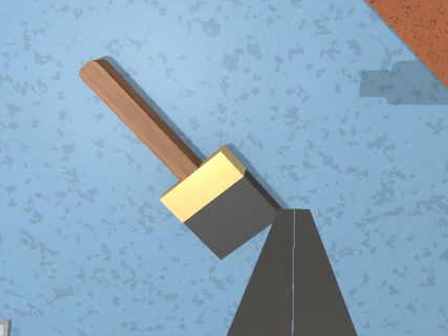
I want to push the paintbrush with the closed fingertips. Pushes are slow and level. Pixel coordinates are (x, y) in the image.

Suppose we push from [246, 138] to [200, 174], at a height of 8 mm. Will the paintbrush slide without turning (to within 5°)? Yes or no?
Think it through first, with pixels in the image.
In the image, it goes mostly left.
The center of mass is at [196, 176].
The push's line passes through the center of mass.
Pushing left, through the center of mass, slides it with almost no turn.
Answer: Yes
